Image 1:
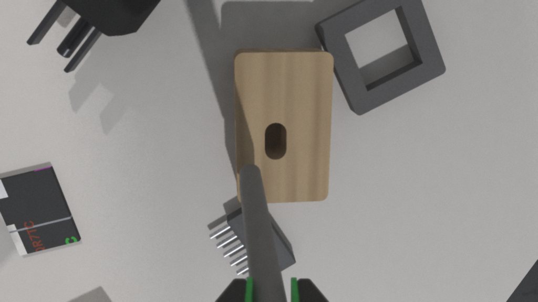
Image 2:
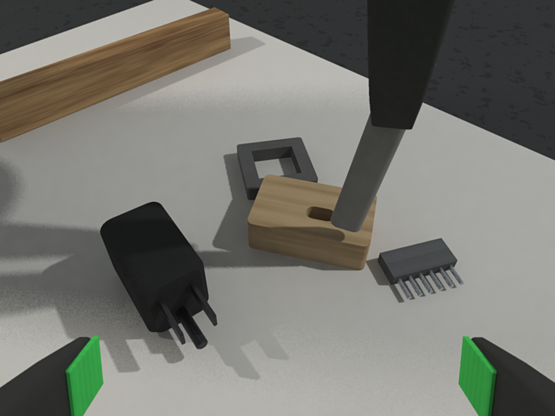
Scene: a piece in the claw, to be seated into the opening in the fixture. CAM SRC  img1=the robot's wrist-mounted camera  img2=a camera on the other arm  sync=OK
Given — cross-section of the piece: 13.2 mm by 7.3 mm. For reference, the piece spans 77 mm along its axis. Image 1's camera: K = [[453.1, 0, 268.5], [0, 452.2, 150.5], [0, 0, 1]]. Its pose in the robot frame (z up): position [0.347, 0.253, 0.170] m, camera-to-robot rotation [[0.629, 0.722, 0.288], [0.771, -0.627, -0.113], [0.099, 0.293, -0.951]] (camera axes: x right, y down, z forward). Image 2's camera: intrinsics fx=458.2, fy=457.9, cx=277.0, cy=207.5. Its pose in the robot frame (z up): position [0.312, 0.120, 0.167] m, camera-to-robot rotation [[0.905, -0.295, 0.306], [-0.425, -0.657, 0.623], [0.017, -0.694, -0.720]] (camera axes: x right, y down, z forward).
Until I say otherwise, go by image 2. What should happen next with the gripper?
Swing the piece's tail end 8° to the left, pivoting on its tip. Shift the piece 11.3 mm to the left and 10.2 mm further from the camera. Then slide it straight in.

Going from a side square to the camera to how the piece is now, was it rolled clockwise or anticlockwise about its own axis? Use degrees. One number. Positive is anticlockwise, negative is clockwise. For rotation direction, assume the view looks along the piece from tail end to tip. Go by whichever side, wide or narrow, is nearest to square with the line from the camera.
+8
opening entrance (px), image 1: (275,141)
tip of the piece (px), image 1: (250,180)
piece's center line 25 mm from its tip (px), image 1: (256,222)
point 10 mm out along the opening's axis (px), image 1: (279,149)
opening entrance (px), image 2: (320,213)
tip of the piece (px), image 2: (345,223)
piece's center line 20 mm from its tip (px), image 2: (359,190)
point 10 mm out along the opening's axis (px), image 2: (322,198)
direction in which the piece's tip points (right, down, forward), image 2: [-0.16, 0.67, 0.73]
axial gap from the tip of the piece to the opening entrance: 7.2 mm
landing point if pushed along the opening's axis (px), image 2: (343,234)
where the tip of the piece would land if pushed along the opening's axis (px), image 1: (248,173)

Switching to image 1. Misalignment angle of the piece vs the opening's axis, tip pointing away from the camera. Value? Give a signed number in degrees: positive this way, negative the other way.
-8

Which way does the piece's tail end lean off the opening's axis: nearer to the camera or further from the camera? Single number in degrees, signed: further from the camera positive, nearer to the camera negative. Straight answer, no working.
+8
